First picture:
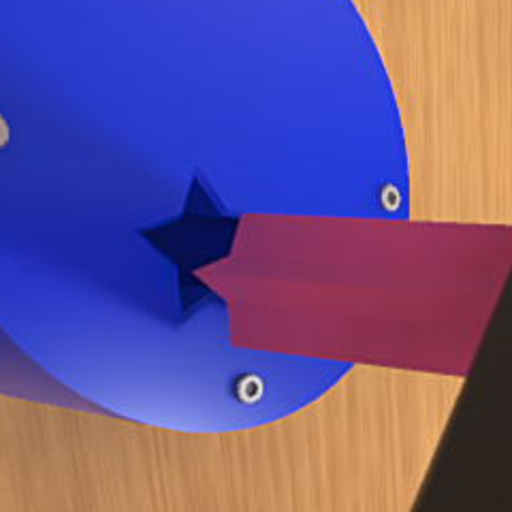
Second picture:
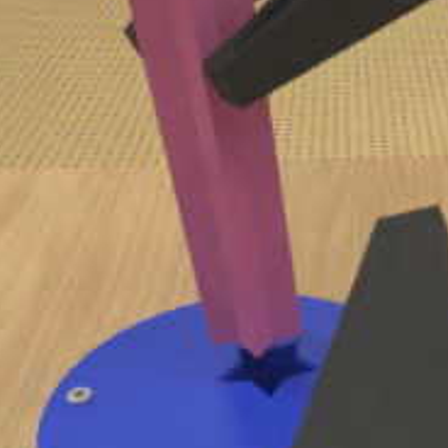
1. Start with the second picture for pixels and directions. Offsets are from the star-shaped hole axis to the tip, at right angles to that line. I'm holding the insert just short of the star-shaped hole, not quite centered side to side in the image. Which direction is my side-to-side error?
Leftward.

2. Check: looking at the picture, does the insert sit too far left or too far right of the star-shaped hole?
Too far left

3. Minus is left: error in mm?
-1 mm

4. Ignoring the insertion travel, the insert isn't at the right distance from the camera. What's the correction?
Bring it closer to the camera.

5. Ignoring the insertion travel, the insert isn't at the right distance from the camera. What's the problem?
It's too far from the camera.
